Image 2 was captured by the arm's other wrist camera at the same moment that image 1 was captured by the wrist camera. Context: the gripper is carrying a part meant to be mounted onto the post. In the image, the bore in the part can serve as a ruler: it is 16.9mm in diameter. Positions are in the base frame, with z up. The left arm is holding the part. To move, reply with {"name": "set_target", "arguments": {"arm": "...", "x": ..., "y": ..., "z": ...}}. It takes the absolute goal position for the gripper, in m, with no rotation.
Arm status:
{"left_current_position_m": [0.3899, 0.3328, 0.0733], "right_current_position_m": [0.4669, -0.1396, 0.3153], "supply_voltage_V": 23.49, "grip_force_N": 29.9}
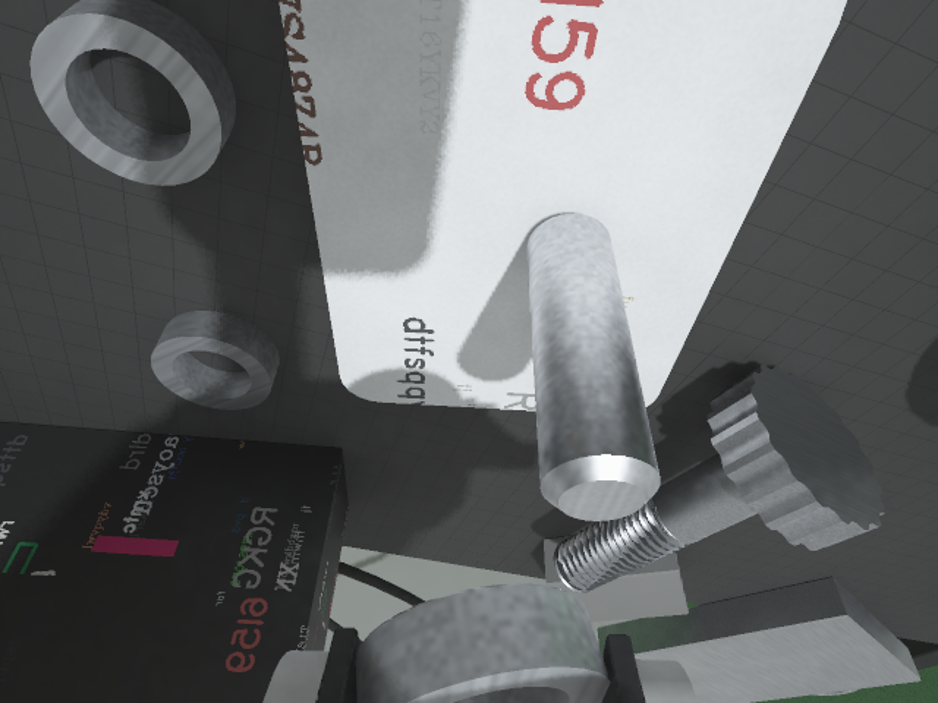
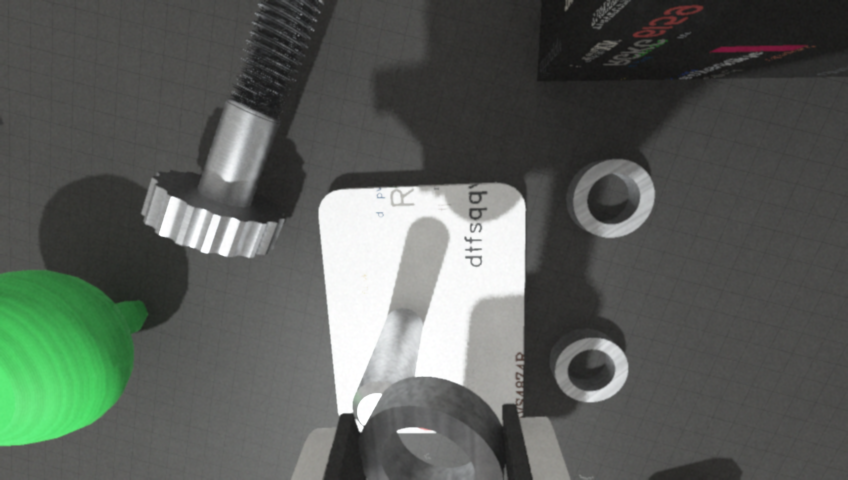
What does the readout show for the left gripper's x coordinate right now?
0.3899
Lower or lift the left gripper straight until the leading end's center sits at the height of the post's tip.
{"name": "set_target", "arguments": {"arm": "left", "x": 0.3899, "y": 0.3328, "z": 0.0593}}
